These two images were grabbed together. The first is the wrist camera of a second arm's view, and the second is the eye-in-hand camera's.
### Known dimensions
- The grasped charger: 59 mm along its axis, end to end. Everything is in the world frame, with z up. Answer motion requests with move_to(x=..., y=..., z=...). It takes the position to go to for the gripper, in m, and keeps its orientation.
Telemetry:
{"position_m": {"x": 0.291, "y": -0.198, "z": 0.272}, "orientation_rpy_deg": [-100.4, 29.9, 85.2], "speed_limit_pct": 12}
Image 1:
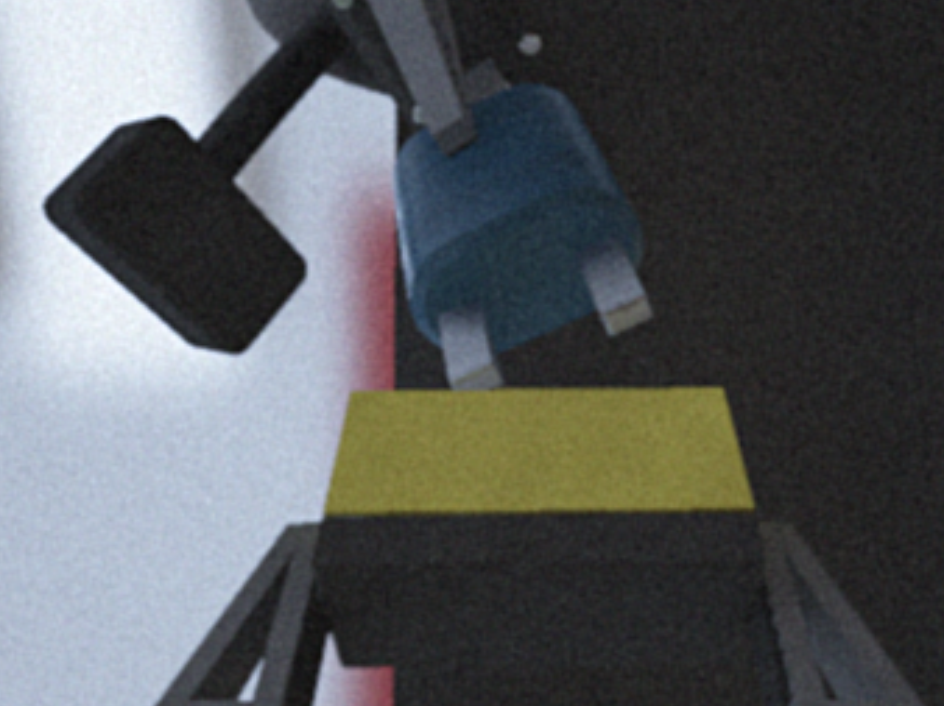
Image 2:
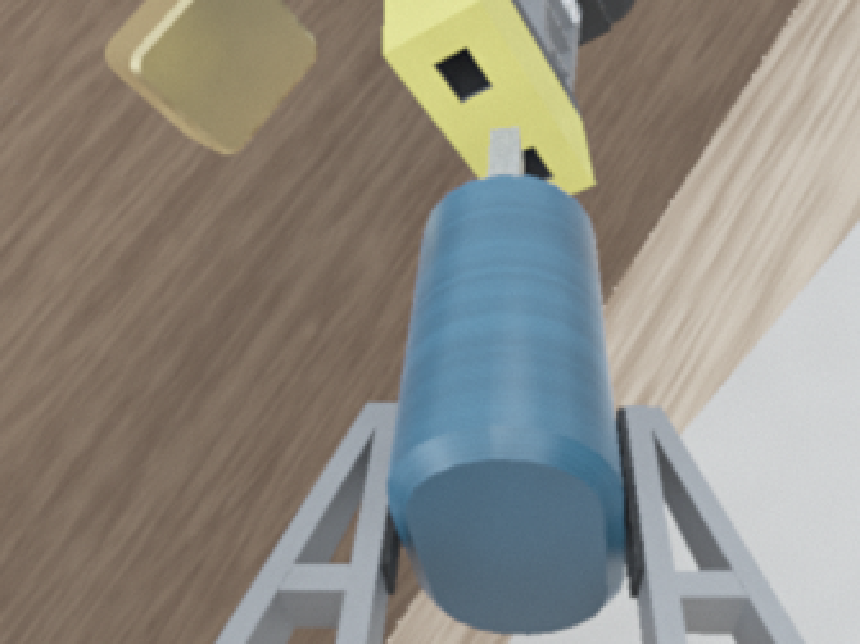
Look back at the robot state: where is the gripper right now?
{"x": 0.291, "y": -0.198, "z": 0.272}

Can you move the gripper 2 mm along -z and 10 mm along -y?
move_to(x=0.291, y=-0.208, z=0.270)
